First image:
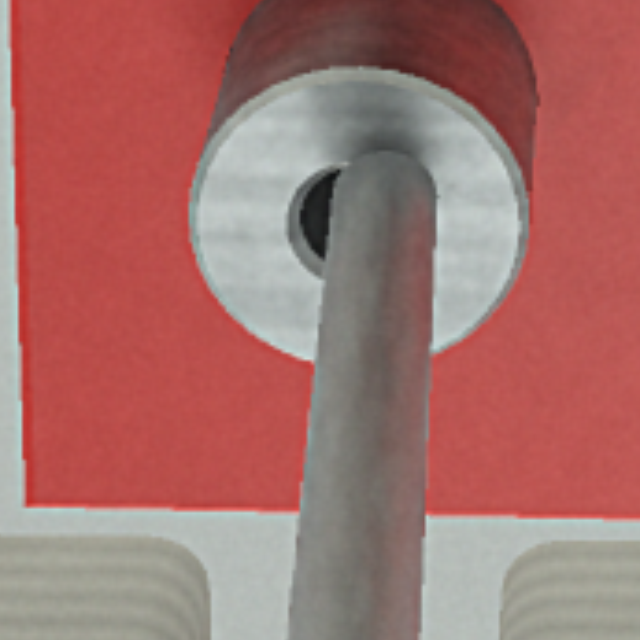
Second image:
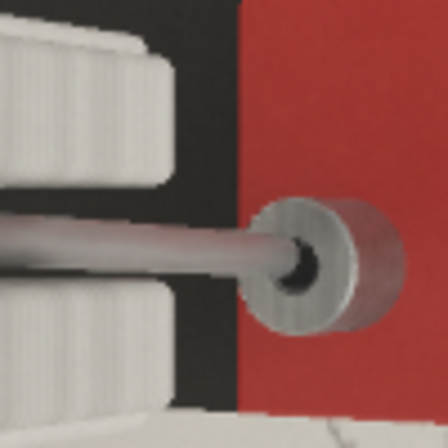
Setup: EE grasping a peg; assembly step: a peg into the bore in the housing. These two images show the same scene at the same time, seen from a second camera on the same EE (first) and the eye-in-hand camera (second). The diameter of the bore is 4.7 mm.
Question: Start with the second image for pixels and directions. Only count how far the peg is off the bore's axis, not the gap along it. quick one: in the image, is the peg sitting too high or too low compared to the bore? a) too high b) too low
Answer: a

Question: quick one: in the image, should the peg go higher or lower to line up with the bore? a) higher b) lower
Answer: b

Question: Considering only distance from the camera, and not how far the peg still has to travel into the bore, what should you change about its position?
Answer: Move it closer to the camera

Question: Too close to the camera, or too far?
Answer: Too far.

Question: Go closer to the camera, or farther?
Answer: Closer.

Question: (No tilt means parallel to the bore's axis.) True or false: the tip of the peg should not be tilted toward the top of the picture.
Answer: False

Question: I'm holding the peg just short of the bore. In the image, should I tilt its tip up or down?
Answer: Up

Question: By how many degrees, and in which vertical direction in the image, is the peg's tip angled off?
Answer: 2° down

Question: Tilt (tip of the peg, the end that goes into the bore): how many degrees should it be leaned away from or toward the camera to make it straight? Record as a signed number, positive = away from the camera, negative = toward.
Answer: -2°

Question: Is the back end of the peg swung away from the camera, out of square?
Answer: No
